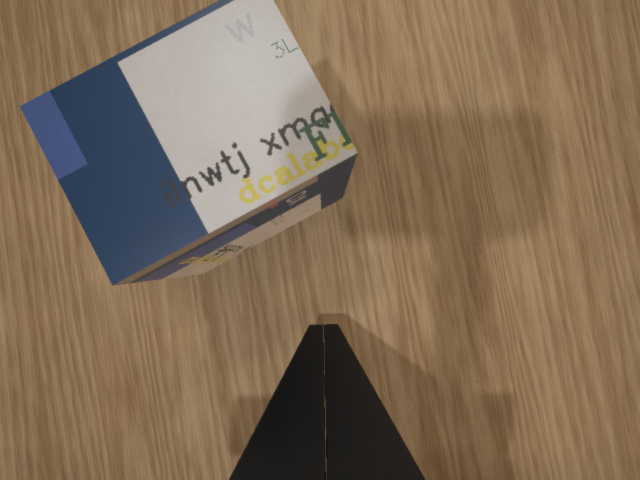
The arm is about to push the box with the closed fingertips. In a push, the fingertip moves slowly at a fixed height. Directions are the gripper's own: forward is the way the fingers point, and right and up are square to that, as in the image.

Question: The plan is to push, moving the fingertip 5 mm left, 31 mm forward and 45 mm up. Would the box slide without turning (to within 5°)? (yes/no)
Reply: no

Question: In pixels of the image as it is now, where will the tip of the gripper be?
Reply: (308, 184)
